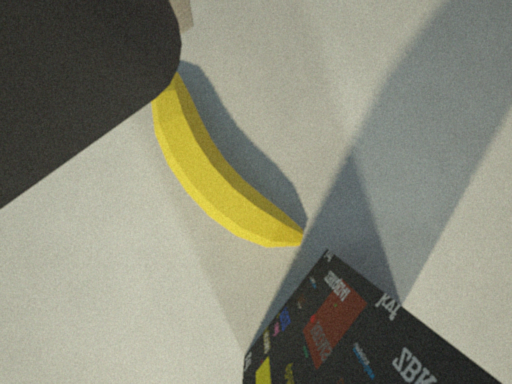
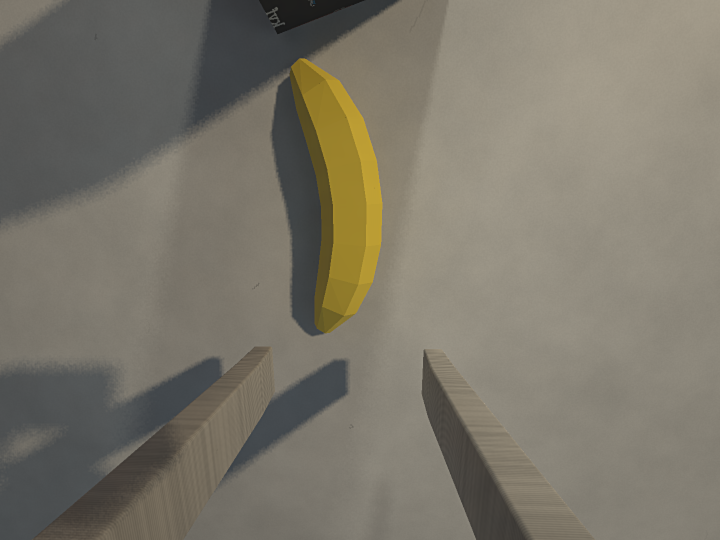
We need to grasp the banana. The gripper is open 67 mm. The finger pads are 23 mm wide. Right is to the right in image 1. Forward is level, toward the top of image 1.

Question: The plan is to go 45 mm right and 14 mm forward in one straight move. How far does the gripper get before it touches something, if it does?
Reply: All the way
